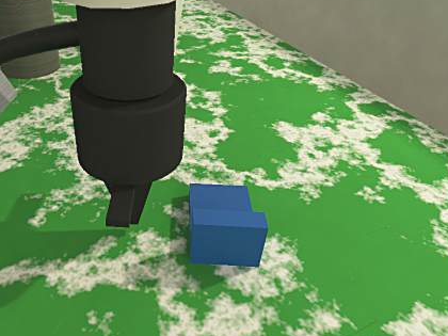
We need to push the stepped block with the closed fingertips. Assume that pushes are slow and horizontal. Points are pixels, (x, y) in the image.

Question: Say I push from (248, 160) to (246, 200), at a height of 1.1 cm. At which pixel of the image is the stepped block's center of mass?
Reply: (222, 223)

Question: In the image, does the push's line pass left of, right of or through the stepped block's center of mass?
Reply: Right of it

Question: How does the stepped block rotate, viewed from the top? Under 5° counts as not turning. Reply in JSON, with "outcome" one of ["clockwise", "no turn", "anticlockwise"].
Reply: {"outcome": "clockwise"}
